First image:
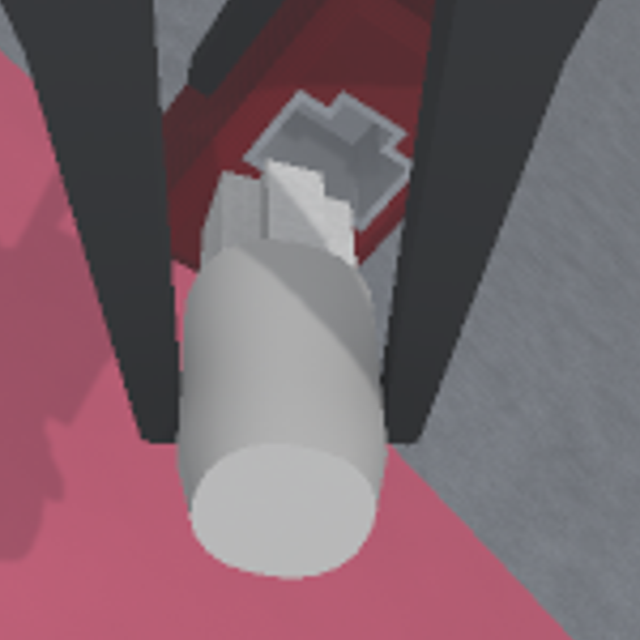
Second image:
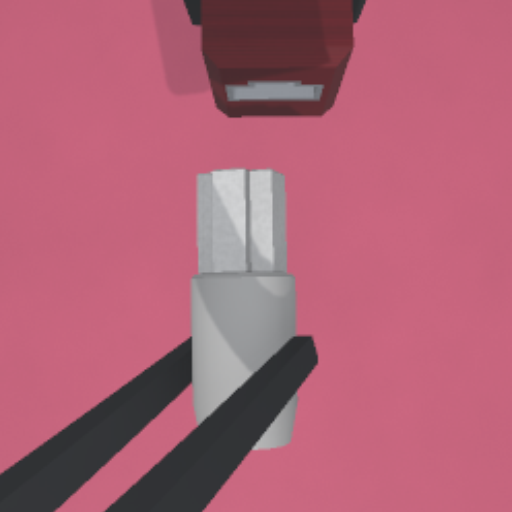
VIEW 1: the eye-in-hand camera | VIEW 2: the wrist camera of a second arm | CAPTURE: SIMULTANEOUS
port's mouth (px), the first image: (331,162)
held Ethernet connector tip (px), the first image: (276,216)
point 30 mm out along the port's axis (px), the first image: (343,345)
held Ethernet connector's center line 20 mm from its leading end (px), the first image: (279,347)
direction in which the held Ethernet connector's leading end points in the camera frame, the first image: [-0.02, -0.75, 0.66]
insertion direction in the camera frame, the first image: [-0.02, -0.75, 0.66]
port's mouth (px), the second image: (274,92)
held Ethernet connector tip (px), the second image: (241,173)
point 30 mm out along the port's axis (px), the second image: (277,295)
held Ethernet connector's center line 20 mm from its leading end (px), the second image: (243,308)
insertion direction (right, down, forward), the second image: [-0.01, -0.99, 0.12]
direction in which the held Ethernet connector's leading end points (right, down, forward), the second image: [-0.02, -0.99, 0.12]
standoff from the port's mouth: 11.9 mm
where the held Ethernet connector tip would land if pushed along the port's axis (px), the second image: (240,96)
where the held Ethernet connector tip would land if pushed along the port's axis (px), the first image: (275,150)

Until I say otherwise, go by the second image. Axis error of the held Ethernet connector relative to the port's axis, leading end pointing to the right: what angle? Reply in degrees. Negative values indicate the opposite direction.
-0.3

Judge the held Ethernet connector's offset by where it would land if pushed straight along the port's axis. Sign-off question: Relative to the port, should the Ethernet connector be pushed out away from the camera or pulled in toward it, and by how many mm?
In toward the camera, 2.1 mm

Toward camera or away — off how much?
2.1 mm away from the camera.

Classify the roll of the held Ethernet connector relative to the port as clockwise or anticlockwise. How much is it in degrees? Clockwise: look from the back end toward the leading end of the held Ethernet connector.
18.4 deg anticlockwise
